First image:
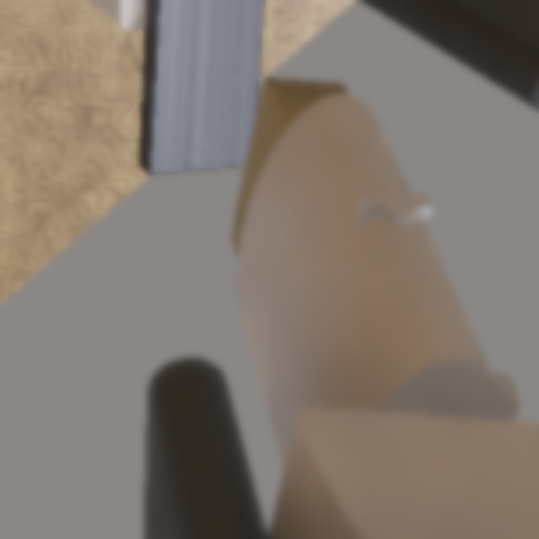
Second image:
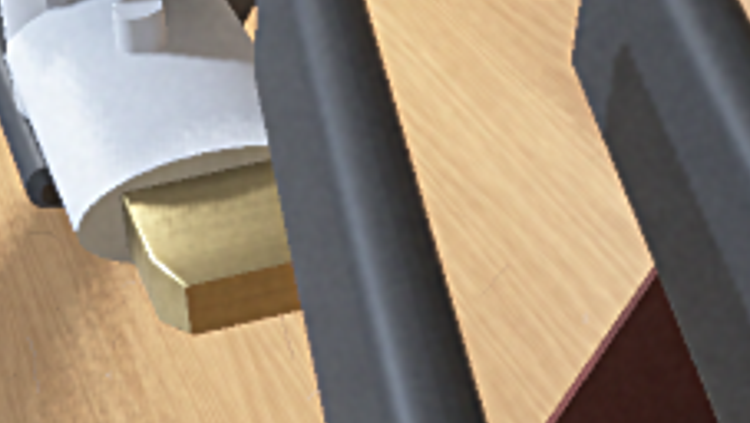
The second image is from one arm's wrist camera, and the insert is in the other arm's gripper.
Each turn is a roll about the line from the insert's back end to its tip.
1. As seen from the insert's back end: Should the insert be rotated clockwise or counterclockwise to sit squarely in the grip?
counterclockwise
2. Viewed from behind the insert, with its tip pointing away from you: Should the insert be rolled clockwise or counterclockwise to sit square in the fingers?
counterclockwise
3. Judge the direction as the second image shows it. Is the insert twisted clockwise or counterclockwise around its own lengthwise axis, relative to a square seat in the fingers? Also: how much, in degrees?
counterclockwise, 8 degrees
